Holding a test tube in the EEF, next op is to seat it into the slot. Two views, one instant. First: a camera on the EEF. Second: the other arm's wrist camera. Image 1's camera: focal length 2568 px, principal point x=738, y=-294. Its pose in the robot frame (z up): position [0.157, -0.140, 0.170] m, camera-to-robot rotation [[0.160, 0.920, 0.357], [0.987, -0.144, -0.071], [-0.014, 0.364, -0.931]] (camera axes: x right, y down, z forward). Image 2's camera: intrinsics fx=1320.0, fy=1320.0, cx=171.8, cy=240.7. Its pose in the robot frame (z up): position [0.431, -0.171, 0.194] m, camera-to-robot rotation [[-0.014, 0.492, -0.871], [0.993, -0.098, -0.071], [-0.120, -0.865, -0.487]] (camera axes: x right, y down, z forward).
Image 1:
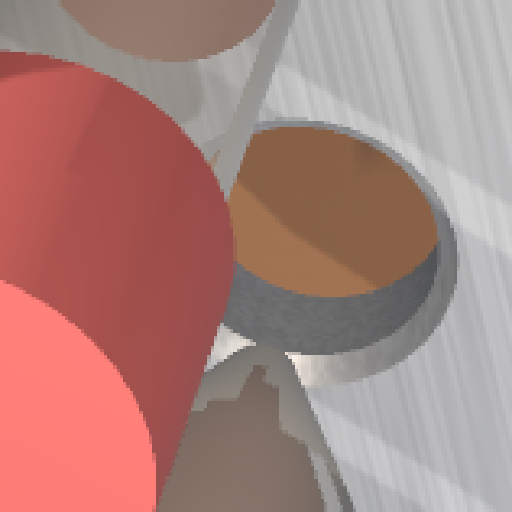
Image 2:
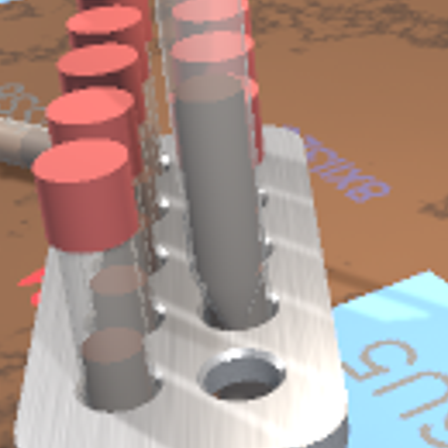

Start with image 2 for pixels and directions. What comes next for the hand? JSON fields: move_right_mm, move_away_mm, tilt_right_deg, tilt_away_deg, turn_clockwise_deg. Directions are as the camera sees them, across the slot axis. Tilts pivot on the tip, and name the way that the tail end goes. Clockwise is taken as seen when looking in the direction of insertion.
{"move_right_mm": 0.2, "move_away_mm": -0.3, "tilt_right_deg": 0, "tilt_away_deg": 0, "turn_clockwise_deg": 0}
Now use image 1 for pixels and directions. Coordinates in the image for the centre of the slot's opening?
x=303, y=255
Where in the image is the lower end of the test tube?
x=261, y=372
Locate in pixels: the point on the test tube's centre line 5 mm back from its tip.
x=242, y=435
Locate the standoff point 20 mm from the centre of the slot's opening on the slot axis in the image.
x=229, y=496
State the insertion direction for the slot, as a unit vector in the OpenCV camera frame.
[0.01, -0.36, 0.93]
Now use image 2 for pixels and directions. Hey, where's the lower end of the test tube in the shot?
x=235, y=325
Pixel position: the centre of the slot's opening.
x=241, y=374
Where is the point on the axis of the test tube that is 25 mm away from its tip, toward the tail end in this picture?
x=221, y=204
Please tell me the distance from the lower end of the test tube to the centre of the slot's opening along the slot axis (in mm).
11
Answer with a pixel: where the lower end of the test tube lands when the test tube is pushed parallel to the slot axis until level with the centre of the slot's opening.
x=240, y=373
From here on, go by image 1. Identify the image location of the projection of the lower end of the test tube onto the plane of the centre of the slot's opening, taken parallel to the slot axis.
x=298, y=251
